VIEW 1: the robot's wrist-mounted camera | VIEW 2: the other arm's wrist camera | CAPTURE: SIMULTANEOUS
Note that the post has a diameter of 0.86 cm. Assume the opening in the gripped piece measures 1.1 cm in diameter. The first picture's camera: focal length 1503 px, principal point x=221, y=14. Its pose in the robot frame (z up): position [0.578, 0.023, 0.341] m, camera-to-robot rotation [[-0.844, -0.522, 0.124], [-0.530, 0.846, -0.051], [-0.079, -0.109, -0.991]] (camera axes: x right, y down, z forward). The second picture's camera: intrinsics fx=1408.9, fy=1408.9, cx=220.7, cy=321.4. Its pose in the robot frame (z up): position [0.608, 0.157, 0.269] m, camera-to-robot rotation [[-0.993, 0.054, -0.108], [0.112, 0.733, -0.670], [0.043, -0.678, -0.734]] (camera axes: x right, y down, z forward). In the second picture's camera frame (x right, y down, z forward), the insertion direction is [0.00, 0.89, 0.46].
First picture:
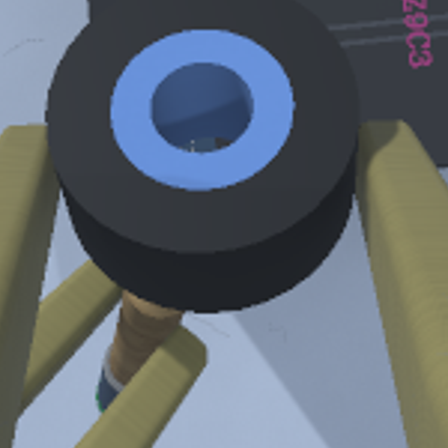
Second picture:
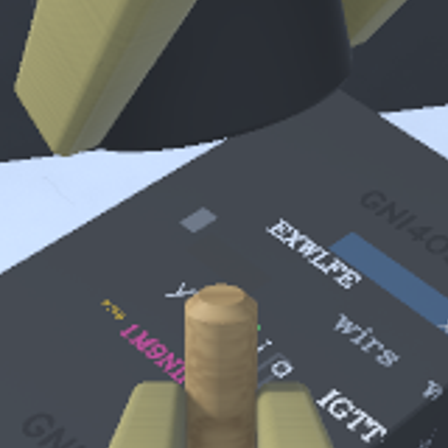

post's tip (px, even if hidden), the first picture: x=160, y=281
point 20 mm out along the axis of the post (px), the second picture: x=222, y=131
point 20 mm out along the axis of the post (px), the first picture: x=172, y=241
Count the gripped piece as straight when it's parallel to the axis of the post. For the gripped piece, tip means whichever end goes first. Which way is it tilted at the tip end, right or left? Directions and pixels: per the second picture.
right
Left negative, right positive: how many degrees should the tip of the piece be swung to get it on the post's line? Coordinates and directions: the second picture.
-13°
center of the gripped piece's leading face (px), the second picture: x=211, y=99
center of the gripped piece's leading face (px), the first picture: x=210, y=179
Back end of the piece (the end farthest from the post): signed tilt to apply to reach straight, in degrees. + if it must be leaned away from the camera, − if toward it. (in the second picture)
-2°
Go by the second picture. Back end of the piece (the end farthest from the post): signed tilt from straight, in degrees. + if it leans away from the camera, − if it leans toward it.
2°
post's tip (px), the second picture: x=221, y=294
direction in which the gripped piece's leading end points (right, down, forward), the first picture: [0.05, 0.54, 0.84]
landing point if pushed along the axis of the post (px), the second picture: x=211, y=264
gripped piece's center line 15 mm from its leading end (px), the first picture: x=203, y=115
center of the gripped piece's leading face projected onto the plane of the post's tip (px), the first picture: x=194, y=226
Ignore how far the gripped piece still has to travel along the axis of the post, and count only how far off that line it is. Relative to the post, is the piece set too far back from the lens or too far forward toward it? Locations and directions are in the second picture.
Too far back from the lens, 8.2 mm.
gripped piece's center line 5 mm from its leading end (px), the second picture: x=201, y=57
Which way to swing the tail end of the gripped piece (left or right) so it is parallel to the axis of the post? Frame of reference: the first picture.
right
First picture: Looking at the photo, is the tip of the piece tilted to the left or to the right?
To the right.
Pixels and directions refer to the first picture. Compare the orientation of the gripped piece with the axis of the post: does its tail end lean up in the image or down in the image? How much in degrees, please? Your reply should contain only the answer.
up, 10°
